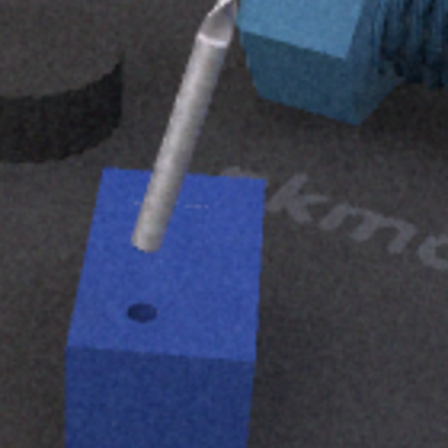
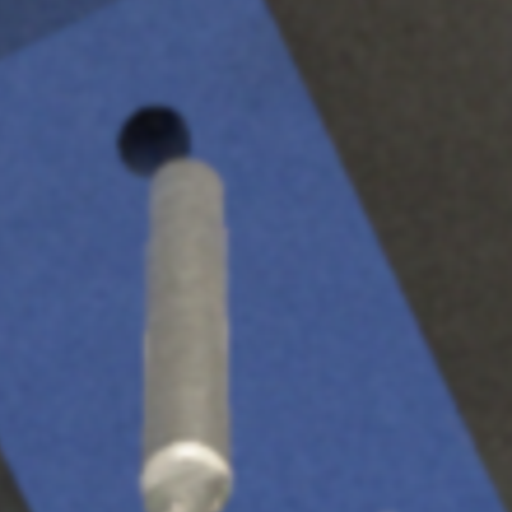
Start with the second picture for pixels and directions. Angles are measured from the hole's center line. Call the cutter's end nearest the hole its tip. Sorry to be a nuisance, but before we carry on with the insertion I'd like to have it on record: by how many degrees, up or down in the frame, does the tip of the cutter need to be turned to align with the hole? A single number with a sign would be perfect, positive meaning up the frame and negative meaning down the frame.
-11°

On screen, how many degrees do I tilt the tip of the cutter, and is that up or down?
11°, down

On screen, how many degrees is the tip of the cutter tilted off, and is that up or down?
11°, up

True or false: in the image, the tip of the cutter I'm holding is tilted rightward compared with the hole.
True
